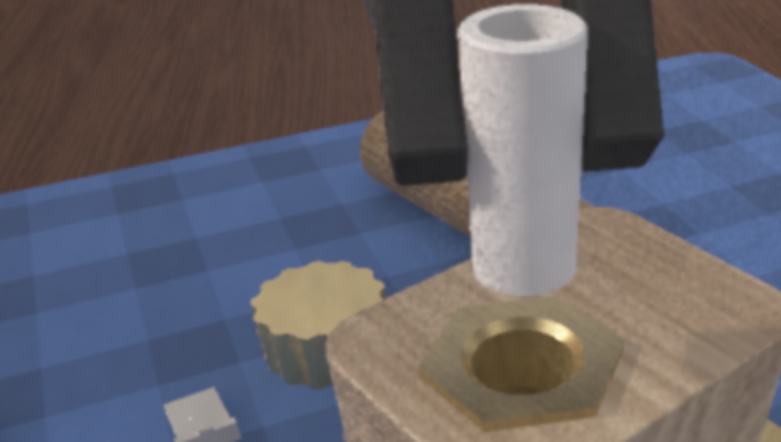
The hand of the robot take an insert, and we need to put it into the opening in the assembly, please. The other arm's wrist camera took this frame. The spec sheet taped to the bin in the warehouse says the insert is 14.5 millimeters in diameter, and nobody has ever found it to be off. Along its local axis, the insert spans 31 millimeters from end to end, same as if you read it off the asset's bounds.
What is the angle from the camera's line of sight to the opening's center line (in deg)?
51

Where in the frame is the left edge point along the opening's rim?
(470, 354)

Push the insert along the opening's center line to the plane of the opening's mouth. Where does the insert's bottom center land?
(525, 363)

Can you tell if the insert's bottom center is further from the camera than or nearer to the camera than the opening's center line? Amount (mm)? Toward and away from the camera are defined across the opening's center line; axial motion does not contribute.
2.5 mm nearer

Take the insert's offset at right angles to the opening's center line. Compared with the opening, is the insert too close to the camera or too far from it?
Too close

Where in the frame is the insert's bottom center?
(524, 265)

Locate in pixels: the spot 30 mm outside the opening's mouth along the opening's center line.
(520, 174)

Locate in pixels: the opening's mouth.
(522, 353)

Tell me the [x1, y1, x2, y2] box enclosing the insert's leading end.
[473, 238, 575, 295]

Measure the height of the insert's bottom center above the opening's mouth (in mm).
17.7

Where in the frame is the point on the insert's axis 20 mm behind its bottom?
(523, 124)
